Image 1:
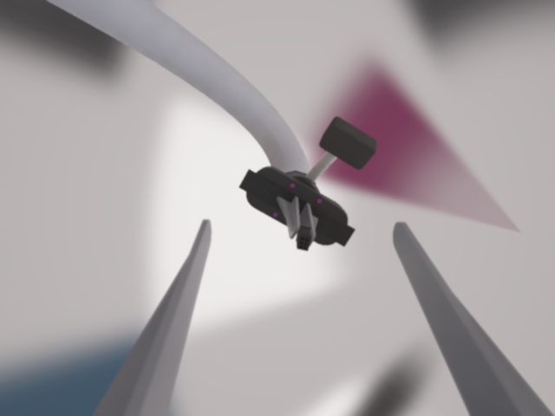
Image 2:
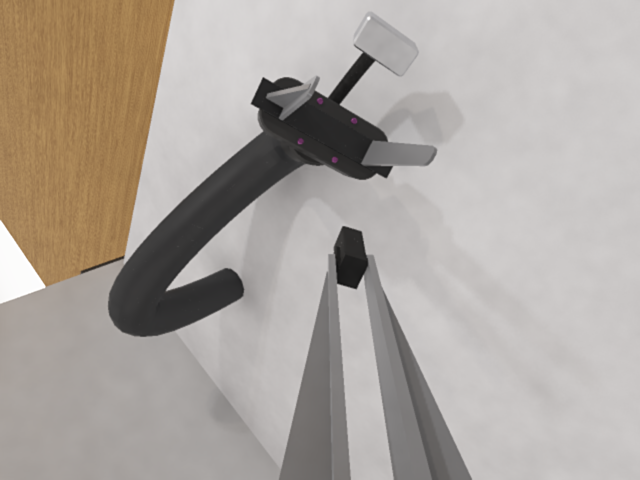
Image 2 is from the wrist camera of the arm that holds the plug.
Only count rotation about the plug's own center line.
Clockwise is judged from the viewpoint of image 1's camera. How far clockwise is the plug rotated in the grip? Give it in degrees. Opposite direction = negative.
-18

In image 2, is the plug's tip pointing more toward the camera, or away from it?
Away

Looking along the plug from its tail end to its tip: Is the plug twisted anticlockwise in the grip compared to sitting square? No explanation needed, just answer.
No

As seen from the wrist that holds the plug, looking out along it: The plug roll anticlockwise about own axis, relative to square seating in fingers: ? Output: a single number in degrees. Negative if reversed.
-18

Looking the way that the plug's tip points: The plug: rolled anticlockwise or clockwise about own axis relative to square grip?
Clockwise
